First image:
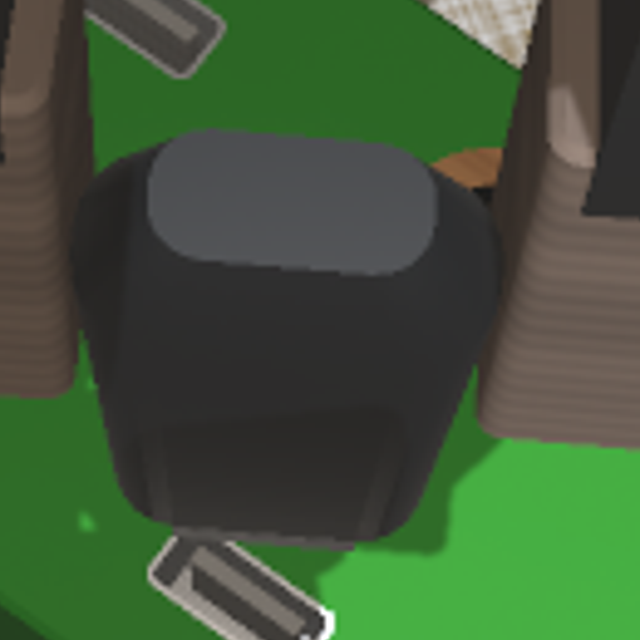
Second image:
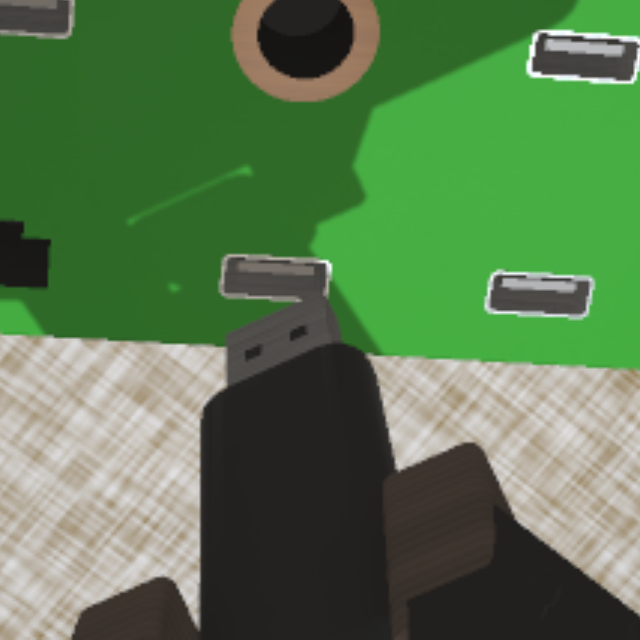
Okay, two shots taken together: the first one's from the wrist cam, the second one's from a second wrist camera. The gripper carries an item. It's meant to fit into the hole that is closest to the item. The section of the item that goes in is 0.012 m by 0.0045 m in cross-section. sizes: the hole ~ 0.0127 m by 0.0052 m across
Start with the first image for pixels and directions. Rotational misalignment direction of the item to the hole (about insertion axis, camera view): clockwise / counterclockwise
counterclockwise
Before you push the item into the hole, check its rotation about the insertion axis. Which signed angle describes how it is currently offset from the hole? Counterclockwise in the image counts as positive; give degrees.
+31°
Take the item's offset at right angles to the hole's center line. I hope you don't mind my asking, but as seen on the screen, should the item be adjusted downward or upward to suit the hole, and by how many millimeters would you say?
Downward, 2.9 mm
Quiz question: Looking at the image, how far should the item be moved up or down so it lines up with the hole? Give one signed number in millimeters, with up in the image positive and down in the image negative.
-2.9 mm
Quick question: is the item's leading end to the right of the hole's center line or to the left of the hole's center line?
Right
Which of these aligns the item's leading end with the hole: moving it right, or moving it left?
Left
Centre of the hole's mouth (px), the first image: (240, 598)
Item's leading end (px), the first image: (265, 511)
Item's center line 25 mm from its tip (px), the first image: (275, 400)
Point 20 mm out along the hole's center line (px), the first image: (242, 537)
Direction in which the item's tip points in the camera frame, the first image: [-0.02, 0.15, 0.99]
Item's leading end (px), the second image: (281, 326)
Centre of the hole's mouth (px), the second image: (275, 278)
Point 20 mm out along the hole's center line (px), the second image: (285, 381)
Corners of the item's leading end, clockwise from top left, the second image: (224, 333), (322, 289), (339, 320), (241, 364)
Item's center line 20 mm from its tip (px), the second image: (294, 452)
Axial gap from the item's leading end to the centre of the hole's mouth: 14.8 mm
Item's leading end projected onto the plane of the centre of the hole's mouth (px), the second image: (274, 254)
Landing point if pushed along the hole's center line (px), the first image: (261, 559)
